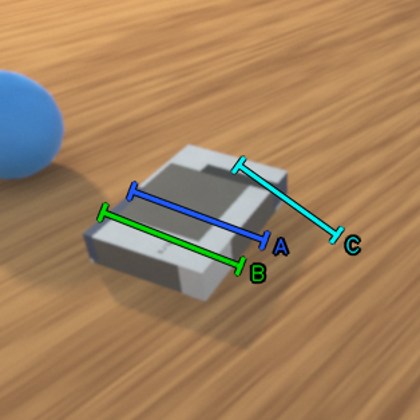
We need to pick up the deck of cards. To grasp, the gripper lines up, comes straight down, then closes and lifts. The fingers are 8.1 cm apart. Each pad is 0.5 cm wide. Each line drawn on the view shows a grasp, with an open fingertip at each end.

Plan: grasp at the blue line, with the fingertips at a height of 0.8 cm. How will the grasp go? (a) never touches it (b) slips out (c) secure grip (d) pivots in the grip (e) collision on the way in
c
